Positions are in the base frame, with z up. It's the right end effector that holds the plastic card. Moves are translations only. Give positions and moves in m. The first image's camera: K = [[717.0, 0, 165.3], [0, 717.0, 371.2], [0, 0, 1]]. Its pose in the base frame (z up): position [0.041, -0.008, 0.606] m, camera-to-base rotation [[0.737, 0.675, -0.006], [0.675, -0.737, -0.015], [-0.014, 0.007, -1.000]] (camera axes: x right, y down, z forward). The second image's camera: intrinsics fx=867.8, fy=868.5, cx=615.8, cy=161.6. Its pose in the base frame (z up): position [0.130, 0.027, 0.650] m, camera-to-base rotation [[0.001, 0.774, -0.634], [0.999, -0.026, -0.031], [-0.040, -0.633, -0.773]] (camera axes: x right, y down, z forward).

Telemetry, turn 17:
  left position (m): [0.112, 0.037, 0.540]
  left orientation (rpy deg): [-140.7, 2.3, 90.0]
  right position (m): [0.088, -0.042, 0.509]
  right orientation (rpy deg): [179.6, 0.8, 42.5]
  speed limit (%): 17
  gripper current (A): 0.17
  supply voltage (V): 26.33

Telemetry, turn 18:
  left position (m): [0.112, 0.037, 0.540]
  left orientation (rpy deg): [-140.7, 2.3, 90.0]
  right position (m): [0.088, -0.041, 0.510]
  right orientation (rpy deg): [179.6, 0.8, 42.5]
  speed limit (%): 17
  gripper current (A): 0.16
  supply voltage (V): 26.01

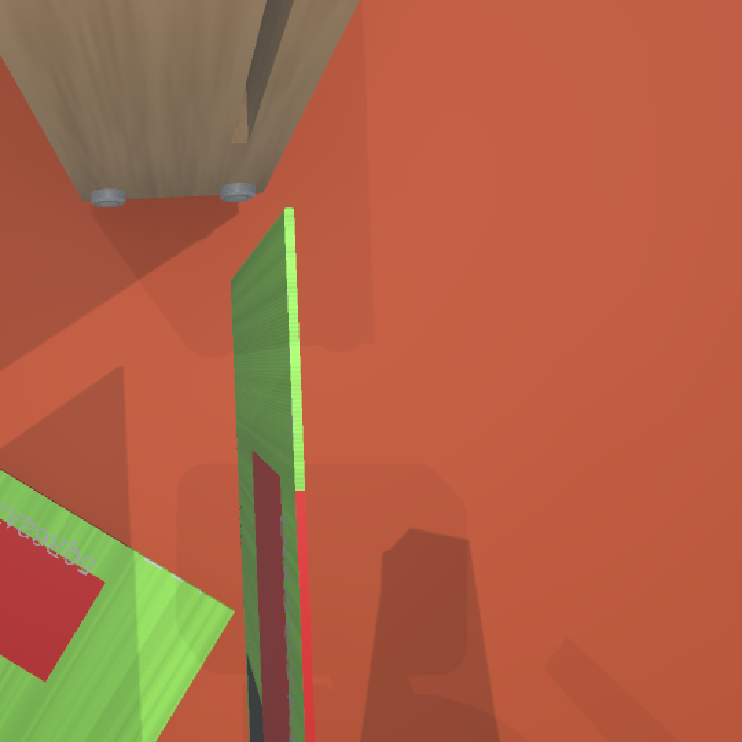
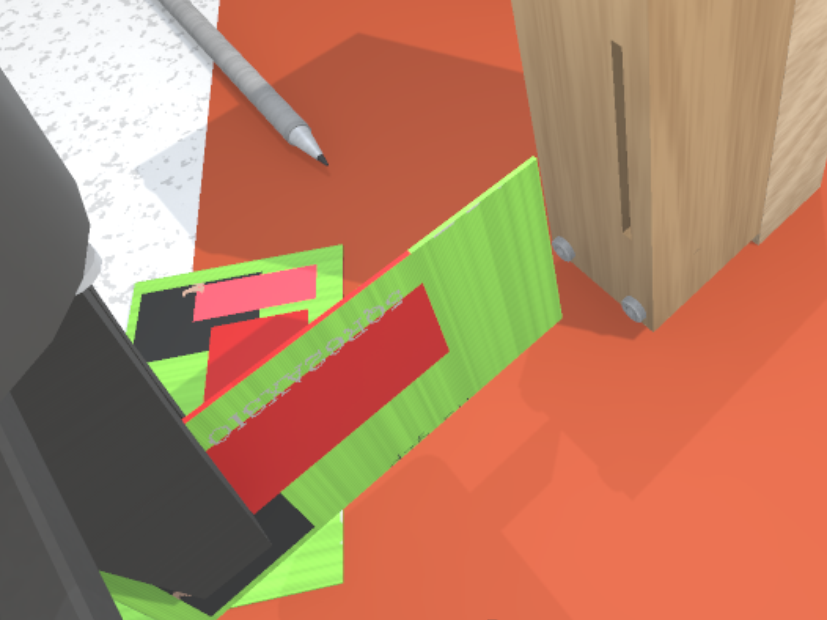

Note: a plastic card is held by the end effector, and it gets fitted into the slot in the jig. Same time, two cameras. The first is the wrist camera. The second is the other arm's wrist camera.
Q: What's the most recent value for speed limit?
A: 17%

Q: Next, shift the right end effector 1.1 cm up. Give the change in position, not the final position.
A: [0.000, 0.000, 0.011]
